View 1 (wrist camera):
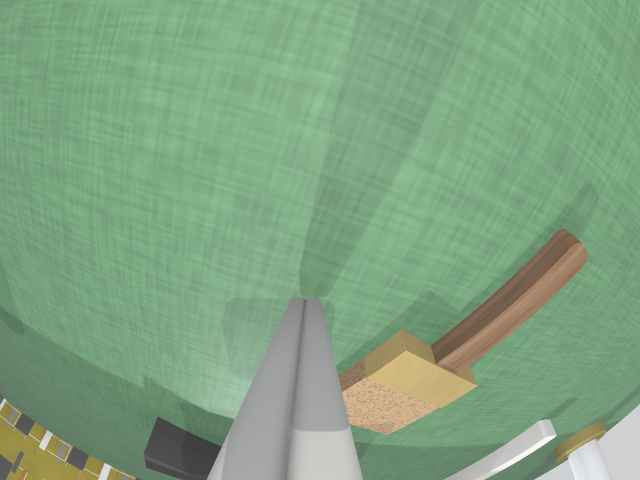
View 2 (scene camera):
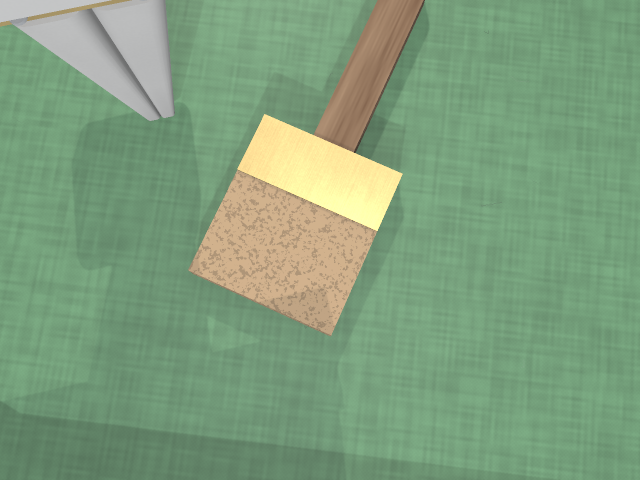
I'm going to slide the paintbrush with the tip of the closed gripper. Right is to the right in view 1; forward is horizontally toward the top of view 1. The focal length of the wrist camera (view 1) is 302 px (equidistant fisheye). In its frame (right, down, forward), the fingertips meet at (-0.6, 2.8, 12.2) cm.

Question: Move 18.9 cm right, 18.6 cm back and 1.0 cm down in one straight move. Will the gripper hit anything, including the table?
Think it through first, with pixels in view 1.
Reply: Path of the gripper's tip: (306, 307) to (506, 430)
Height above the table: 0.4 cm to -0.5 cm
After 3.6 cm, a finger hits the paintbrush at (386, 393).
Answer: Yes

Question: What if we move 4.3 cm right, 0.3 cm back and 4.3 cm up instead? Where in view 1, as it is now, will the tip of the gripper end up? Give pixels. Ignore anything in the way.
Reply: (430, 401)

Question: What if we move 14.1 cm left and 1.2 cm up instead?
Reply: (50, 297)

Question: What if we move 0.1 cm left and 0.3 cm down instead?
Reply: (304, 303)
